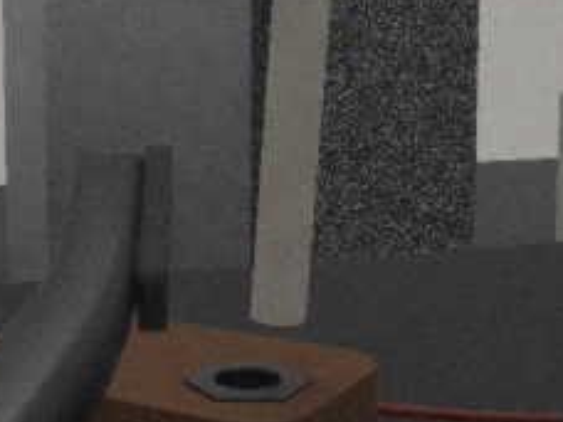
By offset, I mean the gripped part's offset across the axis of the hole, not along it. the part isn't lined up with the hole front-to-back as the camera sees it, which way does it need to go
forward, toward the camera

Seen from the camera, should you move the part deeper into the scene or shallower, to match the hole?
Shallower

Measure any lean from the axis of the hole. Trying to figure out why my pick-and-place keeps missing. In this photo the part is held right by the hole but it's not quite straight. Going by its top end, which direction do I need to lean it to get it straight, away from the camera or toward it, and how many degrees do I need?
Away from the camera, 5°

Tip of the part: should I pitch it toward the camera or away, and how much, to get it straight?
Toward, 5°

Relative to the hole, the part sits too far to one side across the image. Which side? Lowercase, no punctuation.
right

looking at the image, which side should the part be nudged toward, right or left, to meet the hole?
left

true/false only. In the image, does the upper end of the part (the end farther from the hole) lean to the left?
false
